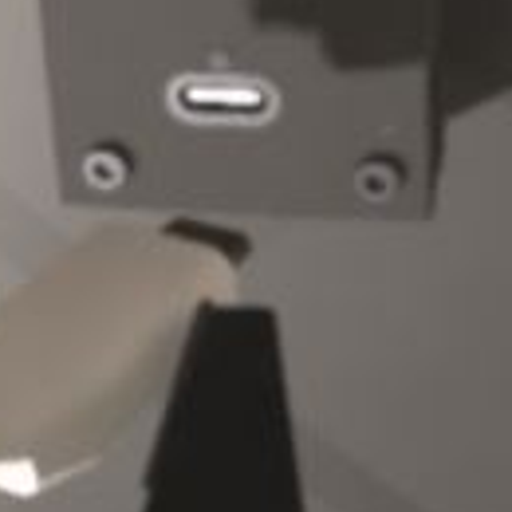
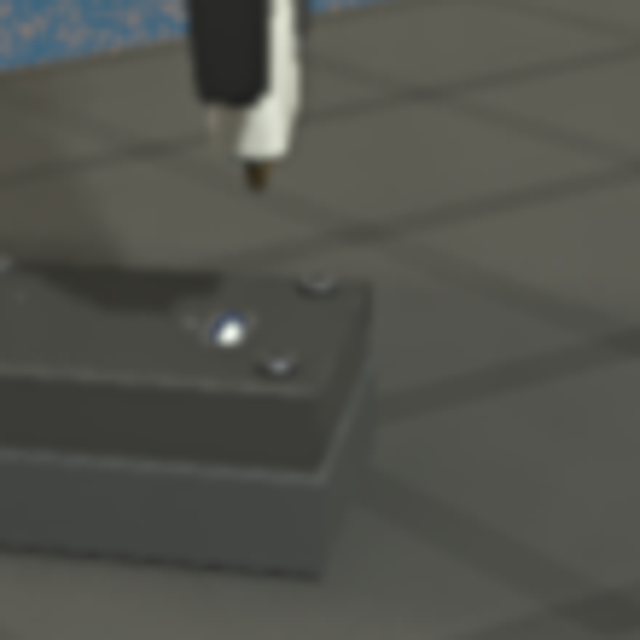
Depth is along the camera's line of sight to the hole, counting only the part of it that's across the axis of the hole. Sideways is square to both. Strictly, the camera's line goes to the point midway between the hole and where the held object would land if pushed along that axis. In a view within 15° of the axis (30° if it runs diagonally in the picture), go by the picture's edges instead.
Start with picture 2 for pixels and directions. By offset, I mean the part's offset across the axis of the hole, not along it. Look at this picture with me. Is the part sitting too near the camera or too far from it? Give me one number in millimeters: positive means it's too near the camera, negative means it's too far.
-1.3 mm
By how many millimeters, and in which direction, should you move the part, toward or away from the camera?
1.3 mm toward the camera
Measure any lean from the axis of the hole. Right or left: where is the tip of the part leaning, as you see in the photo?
right
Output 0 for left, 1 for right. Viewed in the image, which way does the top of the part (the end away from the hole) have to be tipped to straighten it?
1
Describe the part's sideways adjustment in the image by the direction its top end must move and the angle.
Right, 5°
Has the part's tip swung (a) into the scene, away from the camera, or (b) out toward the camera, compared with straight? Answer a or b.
a
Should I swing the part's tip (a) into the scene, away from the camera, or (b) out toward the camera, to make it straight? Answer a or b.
b
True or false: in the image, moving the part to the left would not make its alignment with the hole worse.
True
